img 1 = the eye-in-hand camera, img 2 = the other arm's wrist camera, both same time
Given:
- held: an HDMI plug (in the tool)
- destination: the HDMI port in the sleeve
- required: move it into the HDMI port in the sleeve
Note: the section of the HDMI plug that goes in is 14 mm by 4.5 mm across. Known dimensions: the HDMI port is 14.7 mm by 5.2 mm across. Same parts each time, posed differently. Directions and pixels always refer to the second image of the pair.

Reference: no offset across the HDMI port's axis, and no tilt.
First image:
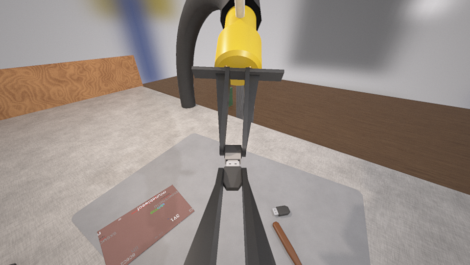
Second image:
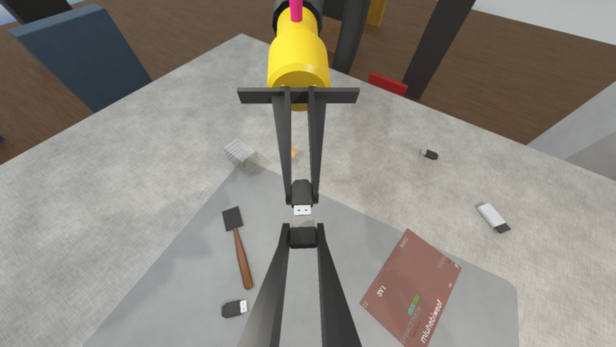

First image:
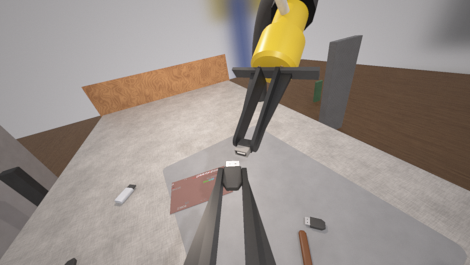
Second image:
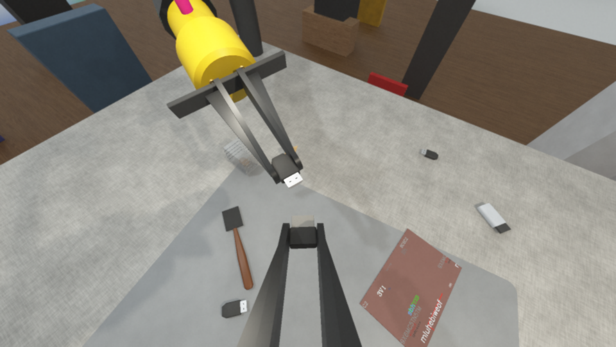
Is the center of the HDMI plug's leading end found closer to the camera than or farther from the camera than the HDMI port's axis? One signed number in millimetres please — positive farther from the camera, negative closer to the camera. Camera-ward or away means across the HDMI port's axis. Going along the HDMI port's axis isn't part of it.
-10.6
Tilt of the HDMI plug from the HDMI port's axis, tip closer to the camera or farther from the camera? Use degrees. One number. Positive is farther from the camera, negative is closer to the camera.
0.0
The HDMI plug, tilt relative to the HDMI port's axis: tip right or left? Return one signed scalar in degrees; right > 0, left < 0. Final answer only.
+28.7
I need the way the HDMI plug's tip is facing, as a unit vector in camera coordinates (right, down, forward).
[0.52, 0.71, -0.47]

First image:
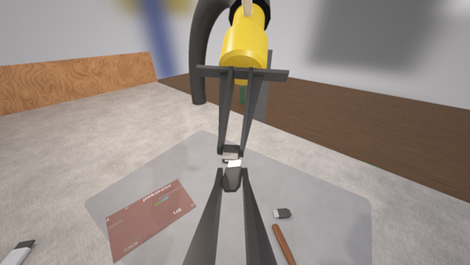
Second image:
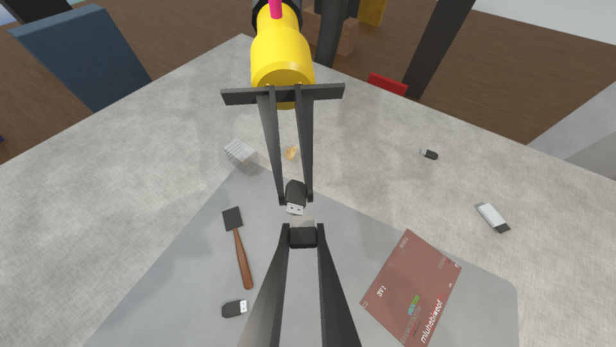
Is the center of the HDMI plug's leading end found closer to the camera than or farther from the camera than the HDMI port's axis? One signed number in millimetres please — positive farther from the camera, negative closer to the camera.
-2.4
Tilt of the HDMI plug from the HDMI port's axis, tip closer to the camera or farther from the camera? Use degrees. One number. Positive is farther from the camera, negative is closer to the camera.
-7.8
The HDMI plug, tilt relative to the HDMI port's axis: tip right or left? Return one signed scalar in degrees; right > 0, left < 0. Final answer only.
-4.6
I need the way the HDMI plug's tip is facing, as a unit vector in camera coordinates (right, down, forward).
[-0.03, 0.74, -0.67]

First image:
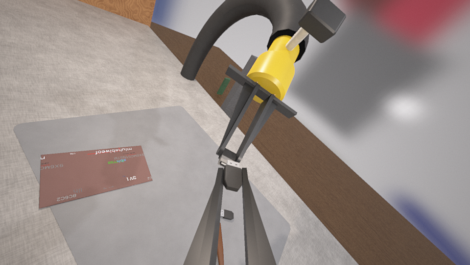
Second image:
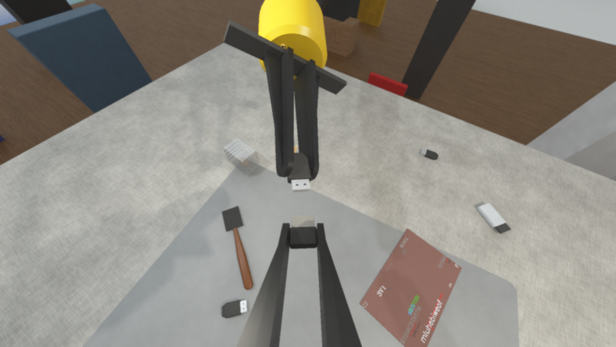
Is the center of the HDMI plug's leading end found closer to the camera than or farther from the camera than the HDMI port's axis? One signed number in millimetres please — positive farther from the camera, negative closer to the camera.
-22.9
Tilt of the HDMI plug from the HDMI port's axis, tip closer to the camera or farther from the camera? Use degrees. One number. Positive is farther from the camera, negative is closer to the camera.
+4.4
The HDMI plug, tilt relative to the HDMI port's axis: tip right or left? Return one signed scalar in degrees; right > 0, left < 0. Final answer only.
+7.0
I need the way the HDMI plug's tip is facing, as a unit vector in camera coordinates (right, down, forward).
[0.17, 0.86, -0.49]
